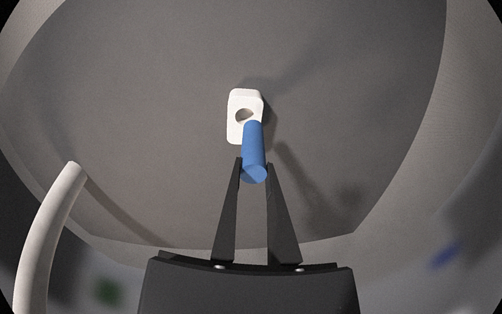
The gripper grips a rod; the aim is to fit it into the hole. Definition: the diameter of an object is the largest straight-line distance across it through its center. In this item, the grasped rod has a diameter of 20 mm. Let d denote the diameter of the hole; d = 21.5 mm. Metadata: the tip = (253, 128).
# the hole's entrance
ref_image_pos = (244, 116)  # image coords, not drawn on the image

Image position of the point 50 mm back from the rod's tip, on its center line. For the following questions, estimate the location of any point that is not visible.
(253, 161)
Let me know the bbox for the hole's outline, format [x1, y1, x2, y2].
[234, 108, 254, 125]
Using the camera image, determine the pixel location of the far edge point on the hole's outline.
(245, 125)
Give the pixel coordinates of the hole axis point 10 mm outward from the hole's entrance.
(244, 121)
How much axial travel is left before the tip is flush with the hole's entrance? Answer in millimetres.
22.0 mm
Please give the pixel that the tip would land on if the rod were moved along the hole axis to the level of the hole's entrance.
(252, 117)
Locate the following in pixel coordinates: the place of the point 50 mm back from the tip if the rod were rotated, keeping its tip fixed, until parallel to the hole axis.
(256, 162)
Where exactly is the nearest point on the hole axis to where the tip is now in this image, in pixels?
(244, 127)
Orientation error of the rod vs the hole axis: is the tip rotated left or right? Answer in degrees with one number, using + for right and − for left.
3
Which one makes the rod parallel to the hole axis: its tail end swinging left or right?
Right
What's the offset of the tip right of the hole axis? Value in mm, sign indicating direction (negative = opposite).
8.1
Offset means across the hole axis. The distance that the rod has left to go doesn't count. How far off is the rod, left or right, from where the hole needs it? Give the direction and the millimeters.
8.1 mm right
